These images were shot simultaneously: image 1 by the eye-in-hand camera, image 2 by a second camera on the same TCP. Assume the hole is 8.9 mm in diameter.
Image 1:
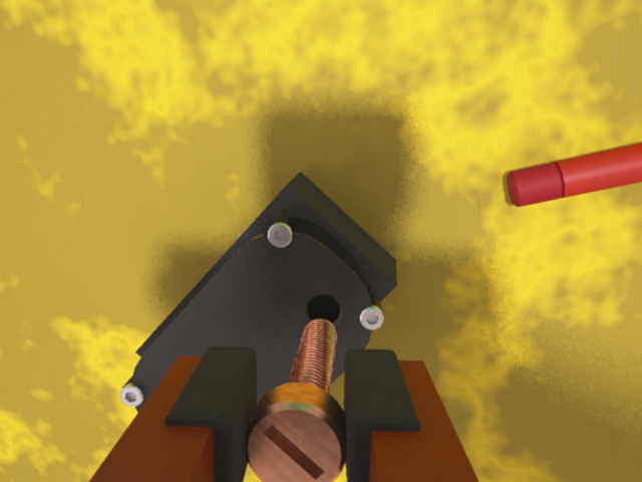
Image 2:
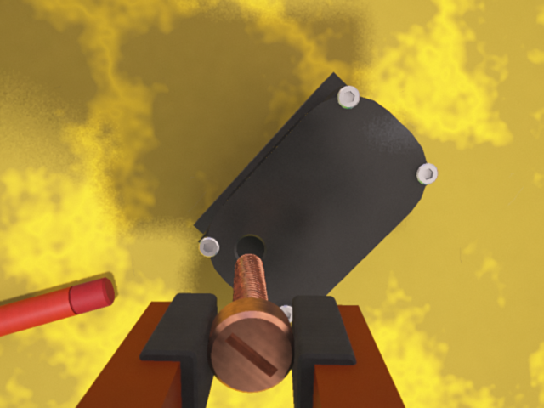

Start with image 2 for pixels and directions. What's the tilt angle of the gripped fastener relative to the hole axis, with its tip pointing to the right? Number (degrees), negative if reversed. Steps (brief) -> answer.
Tip at (249, 266)
30 mm back along its center line: (250, 316)
If it were straight, that would be at (239, 317)
The difference has a component of 10.9 px to the right
At about 4.92 px/mm, that's 10.9 / 4.92 = 2.2 mm
Its back end leans asin(2.2 / 30) = 4° that way, so its tip points to the left
Answer: -4
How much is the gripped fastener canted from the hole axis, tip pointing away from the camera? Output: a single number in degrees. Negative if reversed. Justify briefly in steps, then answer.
Tip at (249, 266)
30 mm back along its center line: (250, 316)
If it were straight, that would be at (239, 317)
The difference has a component of 2.9 px nearer to the camera
At about 4.58 px/mm, that's 2.9 / 4.58 = 0.6 mm
Its back end leans asin(0.6 / 30) = 1° that way, so its tip points further from the camera
Answer: 1
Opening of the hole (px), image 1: (323, 311)
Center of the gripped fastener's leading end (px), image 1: (320, 333)
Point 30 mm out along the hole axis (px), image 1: (322, 360)
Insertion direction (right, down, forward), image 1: [0.02, -0.18, 0.98]
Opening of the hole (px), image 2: (250, 250)
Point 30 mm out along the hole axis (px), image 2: (242, 287)
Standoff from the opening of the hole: 15.5 mm
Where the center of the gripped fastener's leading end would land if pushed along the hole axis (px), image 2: (252, 249)
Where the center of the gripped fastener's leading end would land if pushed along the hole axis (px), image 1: (321, 311)
